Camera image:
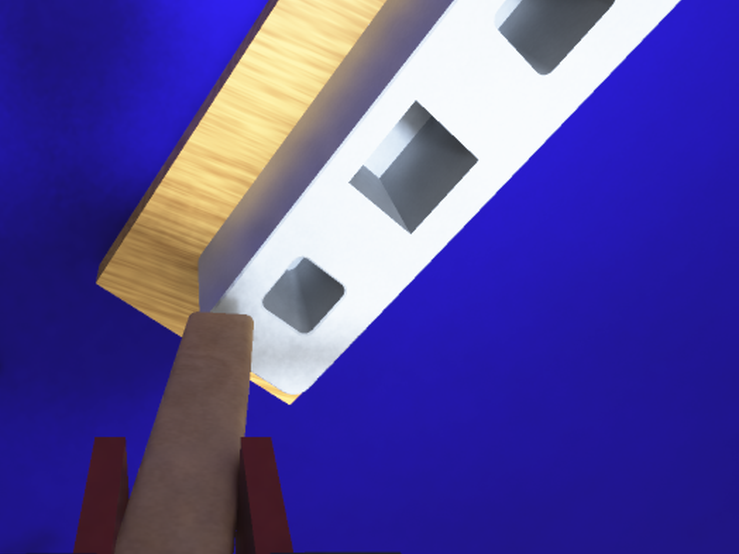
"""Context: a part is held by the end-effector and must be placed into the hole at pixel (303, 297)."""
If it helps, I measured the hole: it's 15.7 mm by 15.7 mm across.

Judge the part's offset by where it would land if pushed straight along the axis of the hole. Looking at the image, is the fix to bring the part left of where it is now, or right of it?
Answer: The fix is to bring it right.
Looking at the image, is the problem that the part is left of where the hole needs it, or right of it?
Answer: It's left of it.
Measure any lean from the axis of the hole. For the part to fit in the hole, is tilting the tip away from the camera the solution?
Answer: No
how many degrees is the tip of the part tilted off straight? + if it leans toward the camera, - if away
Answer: -11°
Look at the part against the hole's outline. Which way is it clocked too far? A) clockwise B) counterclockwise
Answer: B
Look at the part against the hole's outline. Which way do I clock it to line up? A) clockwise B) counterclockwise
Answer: A
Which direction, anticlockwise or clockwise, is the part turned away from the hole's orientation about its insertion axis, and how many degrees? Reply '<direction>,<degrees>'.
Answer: anticlockwise,35
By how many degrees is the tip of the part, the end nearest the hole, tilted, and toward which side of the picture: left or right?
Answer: 4° to the right
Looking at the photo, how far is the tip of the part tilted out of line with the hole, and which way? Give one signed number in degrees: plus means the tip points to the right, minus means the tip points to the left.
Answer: 4°
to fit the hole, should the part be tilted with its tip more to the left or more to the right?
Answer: left
